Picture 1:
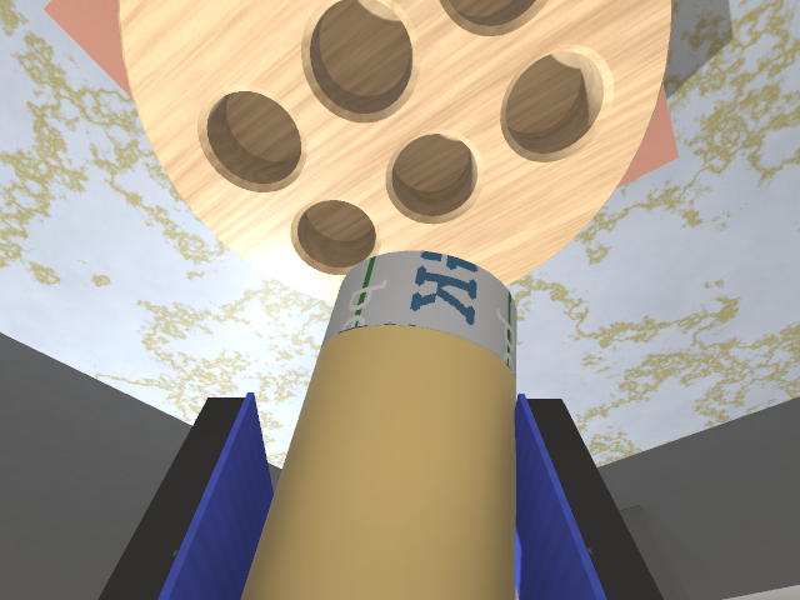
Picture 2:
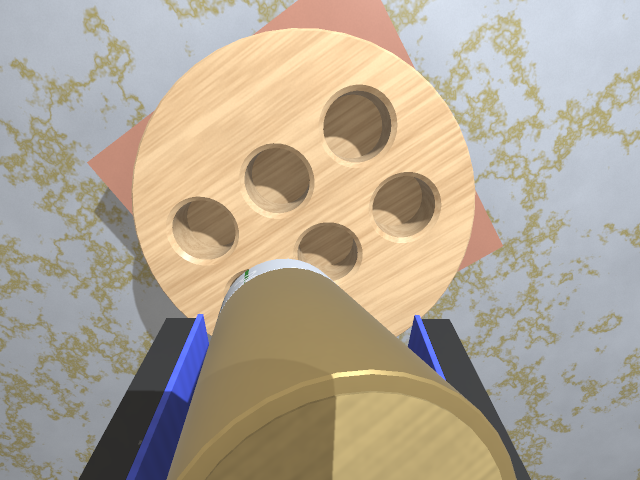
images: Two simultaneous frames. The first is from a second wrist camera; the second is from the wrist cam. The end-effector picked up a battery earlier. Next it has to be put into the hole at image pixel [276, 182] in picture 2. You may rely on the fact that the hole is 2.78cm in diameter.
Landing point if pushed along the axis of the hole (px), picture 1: [409, 129]
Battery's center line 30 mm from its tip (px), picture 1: [389, 536]
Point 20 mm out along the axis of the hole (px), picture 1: [440, 210]
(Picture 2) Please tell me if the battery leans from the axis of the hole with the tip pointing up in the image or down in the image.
Down
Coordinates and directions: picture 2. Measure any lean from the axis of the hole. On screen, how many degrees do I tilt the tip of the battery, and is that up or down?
14°, up
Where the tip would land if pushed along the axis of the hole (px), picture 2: [298, 218]
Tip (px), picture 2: [283, 319]
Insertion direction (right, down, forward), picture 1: [-0.01, -0.64, 0.76]
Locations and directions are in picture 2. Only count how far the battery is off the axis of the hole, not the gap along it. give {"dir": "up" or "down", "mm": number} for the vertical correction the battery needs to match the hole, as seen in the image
{"dir": "up", "mm": 15.7}
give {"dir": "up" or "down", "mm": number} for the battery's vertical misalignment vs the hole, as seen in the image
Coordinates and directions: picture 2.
{"dir": "down", "mm": 15.7}
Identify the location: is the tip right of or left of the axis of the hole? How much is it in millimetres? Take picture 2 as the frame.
Right, 8.6 mm
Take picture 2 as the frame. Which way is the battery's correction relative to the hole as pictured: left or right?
Left
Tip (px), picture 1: [425, 309]
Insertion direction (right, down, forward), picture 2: [-0.02, -0.33, 0.94]
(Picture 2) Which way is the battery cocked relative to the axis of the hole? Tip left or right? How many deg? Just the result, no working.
Left, 10°
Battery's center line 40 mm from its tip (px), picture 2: [321, 455]
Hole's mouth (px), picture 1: [435, 180]
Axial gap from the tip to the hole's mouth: 80.0 mm
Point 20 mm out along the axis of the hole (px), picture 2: [271, 191]
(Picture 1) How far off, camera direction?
17.0 mm too close to the camera.
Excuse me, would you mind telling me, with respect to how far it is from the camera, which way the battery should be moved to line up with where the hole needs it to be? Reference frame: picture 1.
Farther from the camera
